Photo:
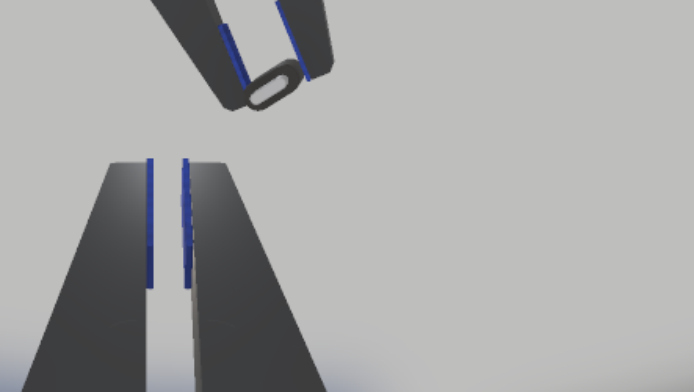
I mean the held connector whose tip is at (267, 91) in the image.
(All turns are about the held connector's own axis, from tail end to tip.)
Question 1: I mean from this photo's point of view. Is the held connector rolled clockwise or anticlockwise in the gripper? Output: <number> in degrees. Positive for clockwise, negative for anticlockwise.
-10
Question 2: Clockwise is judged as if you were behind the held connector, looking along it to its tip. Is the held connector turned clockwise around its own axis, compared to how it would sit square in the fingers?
Yes
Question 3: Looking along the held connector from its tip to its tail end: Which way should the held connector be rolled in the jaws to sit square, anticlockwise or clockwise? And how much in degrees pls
10° clockwise
